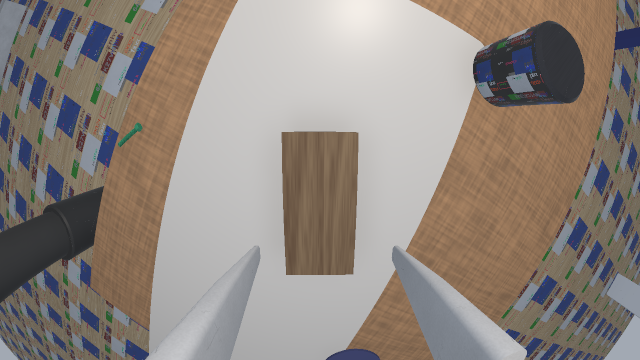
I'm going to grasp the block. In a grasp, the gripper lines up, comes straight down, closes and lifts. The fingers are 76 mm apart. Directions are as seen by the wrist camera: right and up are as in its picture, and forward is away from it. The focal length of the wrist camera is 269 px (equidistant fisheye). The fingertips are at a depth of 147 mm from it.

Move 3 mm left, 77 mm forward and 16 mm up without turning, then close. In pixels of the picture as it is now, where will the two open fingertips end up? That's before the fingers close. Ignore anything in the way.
(276, 209) and (366, 210)

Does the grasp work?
No.
